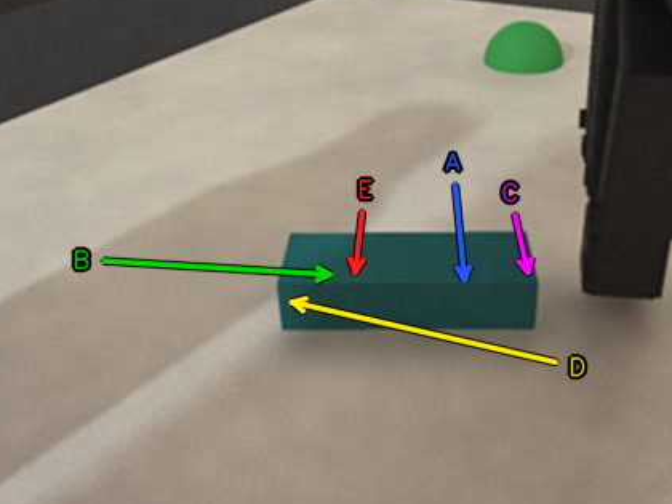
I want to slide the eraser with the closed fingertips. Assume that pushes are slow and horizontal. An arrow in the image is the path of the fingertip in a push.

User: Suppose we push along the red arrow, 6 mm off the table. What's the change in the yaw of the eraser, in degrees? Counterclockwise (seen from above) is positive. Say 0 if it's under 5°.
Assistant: 28

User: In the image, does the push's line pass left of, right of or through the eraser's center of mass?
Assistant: Left of it

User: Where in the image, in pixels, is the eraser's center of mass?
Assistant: (407, 279)

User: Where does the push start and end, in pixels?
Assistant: From (362, 212) to (355, 272)
